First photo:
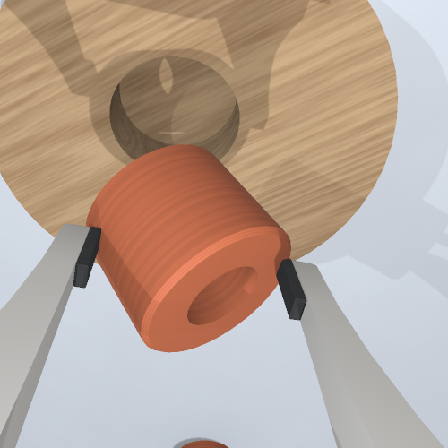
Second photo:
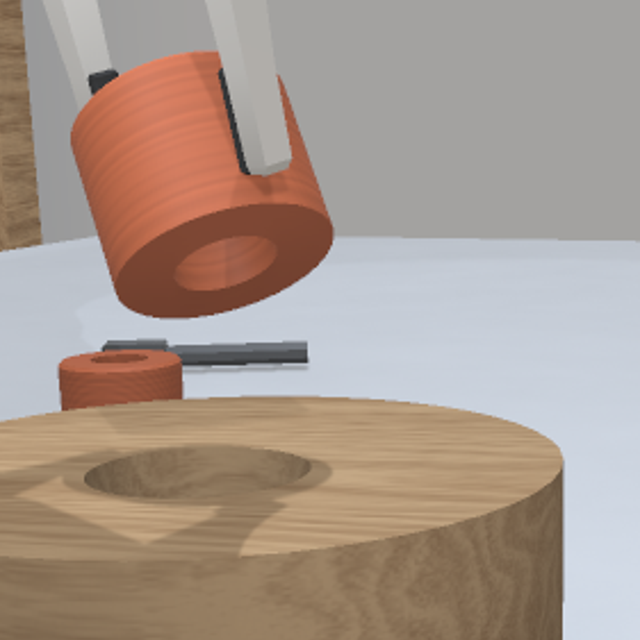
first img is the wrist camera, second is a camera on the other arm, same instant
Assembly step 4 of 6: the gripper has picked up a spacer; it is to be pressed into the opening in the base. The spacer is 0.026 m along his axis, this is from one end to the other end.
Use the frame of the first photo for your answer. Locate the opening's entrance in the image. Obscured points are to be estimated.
(174, 120)

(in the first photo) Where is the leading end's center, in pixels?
(158, 207)

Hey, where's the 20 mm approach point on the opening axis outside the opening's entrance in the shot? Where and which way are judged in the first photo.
(169, 158)

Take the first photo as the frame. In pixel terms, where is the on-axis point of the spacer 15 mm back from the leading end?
(192, 255)

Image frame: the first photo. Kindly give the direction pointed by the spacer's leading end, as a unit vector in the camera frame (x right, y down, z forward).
[-0.52, -0.62, 0.58]

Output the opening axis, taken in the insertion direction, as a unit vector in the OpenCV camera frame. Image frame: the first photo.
[0.01, -0.56, 0.83]

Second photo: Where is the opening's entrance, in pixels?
(198, 471)

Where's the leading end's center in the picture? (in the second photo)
(226, 264)

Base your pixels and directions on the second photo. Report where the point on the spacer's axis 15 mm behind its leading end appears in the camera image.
(198, 178)

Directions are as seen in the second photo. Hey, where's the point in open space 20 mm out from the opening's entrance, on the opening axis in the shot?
(190, 341)

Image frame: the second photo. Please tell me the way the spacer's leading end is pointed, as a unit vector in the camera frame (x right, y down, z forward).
[0.31, 0.92, -0.24]

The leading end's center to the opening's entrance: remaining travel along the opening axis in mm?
31.1 mm

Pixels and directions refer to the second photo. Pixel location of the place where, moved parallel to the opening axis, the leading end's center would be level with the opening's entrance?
(237, 465)

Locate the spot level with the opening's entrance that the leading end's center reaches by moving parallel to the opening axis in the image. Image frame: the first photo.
(168, 140)

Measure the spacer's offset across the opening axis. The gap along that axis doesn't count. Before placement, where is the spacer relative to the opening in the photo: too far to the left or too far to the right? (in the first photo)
It's too far to the left.

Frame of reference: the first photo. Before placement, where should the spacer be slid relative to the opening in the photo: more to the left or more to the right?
It should be slid more to the right.

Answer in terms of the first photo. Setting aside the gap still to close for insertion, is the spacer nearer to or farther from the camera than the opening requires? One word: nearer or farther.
farther

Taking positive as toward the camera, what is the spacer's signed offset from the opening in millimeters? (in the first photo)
-6.5 mm

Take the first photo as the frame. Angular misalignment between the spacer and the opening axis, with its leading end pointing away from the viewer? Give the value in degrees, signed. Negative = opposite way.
-7

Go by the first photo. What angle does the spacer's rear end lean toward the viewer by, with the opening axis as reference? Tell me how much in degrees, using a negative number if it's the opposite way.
-7

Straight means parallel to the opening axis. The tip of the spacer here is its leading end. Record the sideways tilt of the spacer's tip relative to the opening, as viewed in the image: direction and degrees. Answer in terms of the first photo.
Left, 34°

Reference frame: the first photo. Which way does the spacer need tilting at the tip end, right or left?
Right

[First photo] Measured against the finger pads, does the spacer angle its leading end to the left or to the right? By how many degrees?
34 degrees left

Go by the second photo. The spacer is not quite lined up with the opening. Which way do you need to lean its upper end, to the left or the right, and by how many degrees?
To the right, 13°

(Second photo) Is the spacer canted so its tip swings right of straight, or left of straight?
Right
